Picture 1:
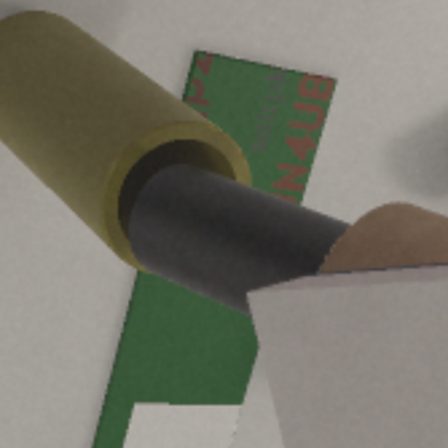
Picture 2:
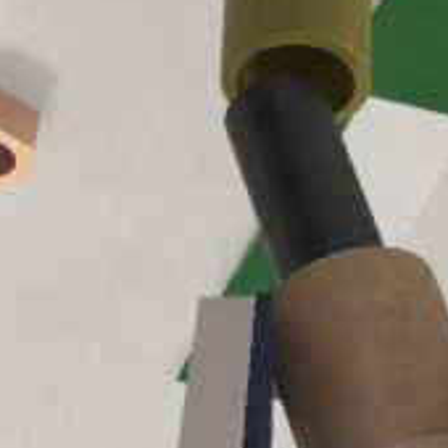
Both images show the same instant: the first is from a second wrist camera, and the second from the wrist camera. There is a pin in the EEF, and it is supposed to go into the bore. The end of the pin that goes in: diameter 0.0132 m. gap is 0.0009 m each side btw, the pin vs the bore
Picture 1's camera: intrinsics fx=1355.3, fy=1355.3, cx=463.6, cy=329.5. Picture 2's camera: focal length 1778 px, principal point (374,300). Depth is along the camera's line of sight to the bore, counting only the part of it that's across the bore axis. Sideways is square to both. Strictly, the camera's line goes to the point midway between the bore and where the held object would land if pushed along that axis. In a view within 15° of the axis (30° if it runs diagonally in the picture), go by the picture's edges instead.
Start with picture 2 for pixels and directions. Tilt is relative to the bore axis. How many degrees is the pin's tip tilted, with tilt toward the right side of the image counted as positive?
-17.1°
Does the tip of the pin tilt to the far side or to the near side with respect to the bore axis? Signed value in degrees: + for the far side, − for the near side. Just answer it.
+1.4
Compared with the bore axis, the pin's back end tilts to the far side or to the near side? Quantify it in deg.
near side, 1.4°
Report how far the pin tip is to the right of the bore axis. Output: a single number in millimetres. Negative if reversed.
-3
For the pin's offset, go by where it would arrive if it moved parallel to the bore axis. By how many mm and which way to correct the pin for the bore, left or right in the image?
3 mm right
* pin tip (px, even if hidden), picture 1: (169,217)
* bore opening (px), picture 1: (179,200)
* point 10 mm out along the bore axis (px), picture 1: (216,232)
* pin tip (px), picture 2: (273,106)
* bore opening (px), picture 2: (295,84)
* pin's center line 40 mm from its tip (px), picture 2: (369,365)
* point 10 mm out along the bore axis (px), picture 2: (294,146)
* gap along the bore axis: 3 mm
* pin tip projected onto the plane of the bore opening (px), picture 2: (274,85)
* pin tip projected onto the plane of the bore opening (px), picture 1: (157,206)
